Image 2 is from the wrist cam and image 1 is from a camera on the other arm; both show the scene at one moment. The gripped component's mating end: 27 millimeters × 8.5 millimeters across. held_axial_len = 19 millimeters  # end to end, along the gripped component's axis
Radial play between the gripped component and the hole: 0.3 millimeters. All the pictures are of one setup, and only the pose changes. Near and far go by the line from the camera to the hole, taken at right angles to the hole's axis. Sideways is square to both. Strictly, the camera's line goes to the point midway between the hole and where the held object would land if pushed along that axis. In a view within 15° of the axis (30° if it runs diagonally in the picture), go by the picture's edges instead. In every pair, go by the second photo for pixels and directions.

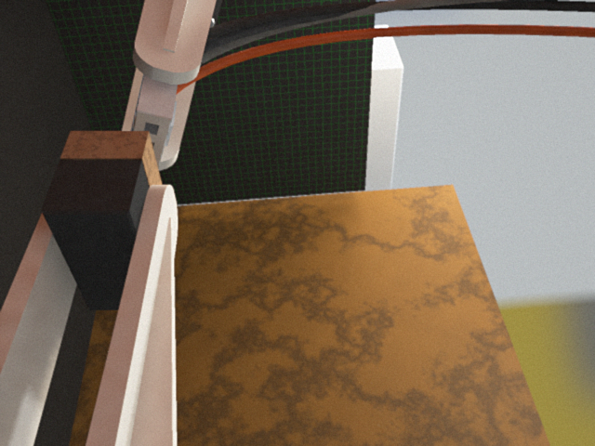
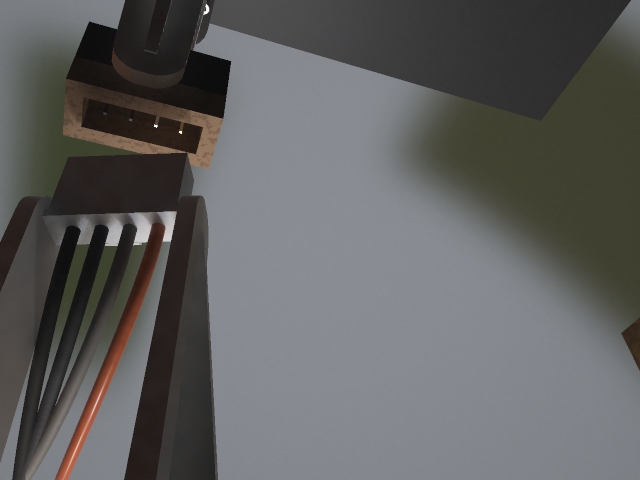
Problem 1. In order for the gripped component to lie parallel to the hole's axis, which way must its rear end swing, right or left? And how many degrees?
Right, 1°
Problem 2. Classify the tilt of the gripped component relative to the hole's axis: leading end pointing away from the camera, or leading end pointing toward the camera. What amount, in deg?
Away, 2°
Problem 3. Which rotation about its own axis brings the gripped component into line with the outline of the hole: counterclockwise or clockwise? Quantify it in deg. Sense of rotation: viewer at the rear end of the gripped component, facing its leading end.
Clockwise, 21°
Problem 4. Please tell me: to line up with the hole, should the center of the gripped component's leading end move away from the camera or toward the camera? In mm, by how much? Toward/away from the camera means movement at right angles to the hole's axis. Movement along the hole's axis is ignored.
Toward, 2.3 mm
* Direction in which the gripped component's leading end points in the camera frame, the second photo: [-0.01, -0.74, 0.68]

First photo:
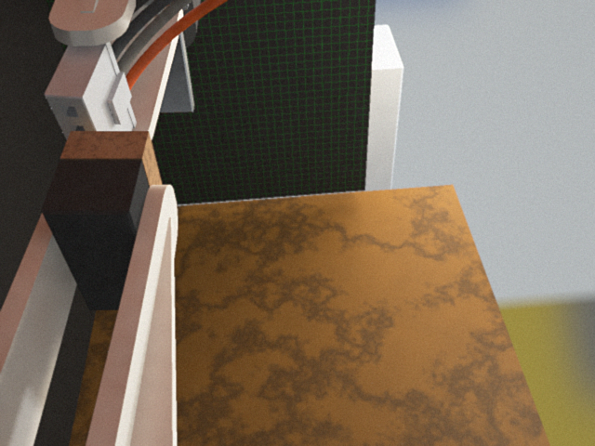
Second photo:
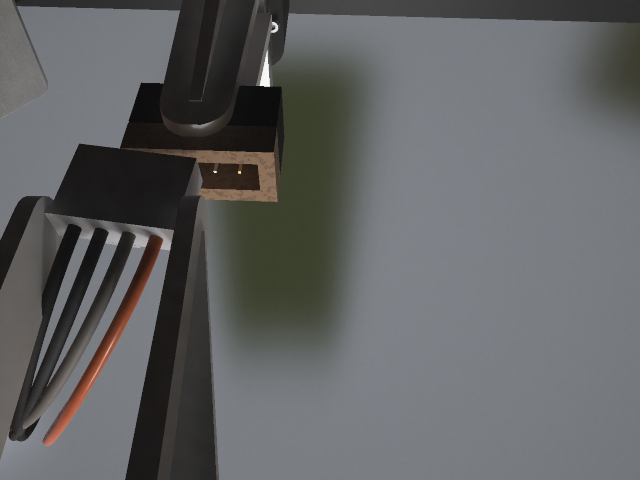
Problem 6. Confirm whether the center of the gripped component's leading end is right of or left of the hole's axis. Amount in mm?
Left, 13.9 mm
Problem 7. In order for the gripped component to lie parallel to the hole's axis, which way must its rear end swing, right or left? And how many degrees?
Right, 4°
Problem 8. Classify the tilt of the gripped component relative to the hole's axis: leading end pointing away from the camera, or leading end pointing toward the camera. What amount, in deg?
Toward, 8°
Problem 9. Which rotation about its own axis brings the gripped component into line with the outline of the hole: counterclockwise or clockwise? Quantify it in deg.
0°
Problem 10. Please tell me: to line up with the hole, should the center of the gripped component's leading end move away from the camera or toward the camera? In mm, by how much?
Away, 4.4 mm
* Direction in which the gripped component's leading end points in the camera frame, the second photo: [0.16, -0.85, 0.51]

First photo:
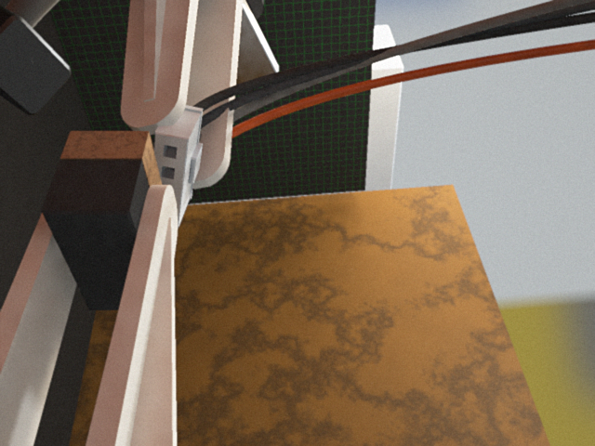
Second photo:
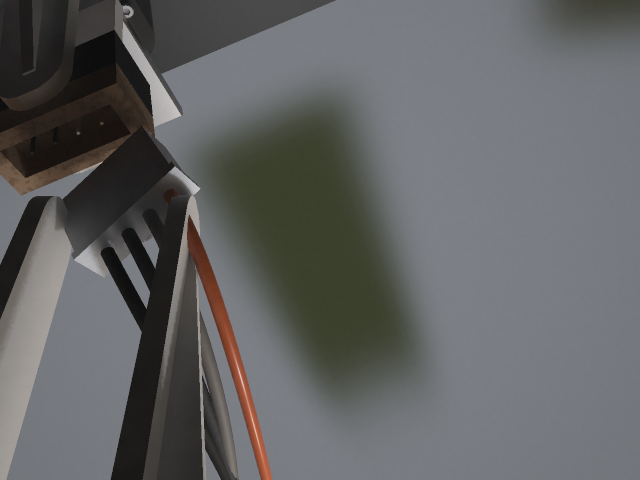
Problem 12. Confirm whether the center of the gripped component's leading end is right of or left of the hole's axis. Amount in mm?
Right, 9.6 mm
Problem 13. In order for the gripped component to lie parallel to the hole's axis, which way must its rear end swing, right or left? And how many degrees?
Left, 16°
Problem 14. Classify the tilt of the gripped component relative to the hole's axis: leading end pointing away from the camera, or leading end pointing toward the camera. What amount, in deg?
Away, 8°
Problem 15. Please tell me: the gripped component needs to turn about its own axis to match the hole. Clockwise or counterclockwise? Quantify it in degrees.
Clockwise, 11°
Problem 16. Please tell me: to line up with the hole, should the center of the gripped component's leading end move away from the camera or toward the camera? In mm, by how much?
Toward, 2.7 mm
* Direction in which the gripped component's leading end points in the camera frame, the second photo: [-0.51, -0.59, 0.63]

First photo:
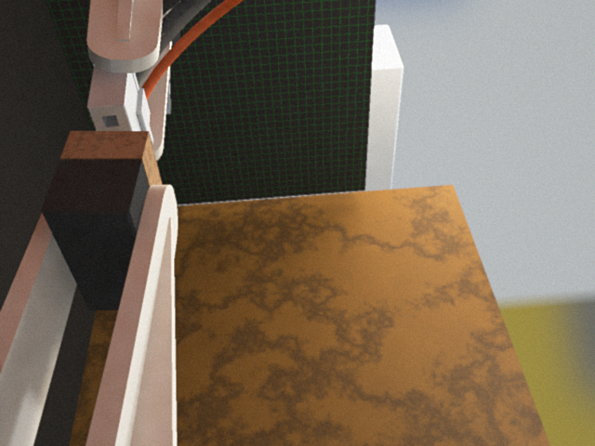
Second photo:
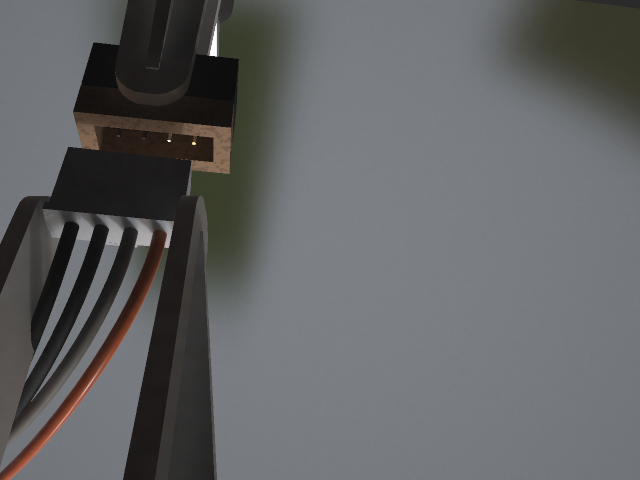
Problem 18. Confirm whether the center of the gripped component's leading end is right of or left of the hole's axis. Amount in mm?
Left, 4.3 mm
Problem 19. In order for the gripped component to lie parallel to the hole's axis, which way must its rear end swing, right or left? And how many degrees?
Right, 1°
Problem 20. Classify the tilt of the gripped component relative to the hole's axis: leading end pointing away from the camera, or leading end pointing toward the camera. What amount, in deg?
Away, 7°
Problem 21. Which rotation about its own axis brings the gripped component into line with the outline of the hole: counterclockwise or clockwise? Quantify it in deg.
Counterclockwise, 2°
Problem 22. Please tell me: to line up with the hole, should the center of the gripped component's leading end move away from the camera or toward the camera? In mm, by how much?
Away, 1.8 mm
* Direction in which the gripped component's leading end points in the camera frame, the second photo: [-0.02, -0.77, 0.64]
